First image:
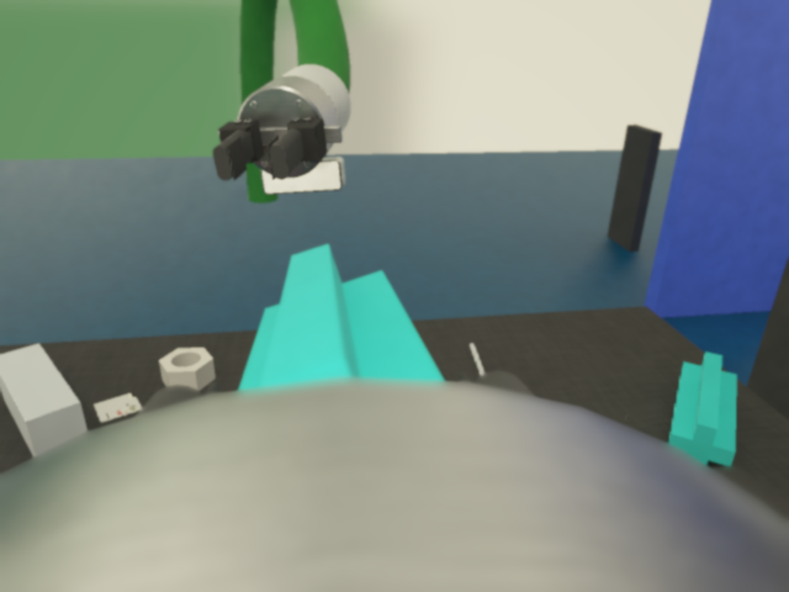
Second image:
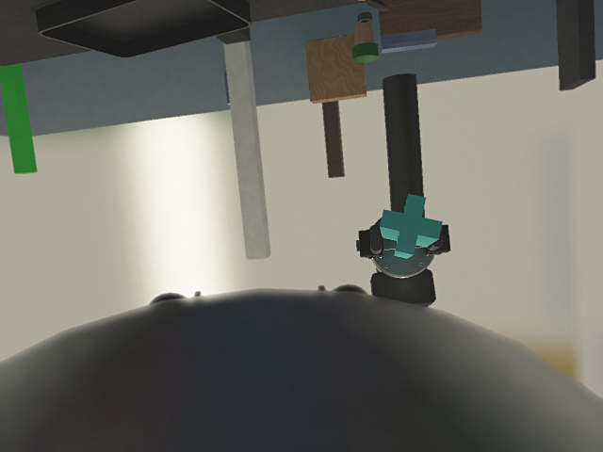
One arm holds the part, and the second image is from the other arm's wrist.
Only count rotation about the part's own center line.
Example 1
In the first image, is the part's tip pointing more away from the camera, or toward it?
away

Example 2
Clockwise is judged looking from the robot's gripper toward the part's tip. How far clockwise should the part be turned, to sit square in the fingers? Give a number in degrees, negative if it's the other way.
16.6

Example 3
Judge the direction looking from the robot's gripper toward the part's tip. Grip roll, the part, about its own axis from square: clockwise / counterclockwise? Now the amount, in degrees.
16.6° counterclockwise

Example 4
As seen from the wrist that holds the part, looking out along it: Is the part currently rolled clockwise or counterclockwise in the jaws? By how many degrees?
16.6° counterclockwise

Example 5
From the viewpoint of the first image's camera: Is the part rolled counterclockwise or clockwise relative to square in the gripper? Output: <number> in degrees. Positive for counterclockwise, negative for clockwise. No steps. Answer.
16.6
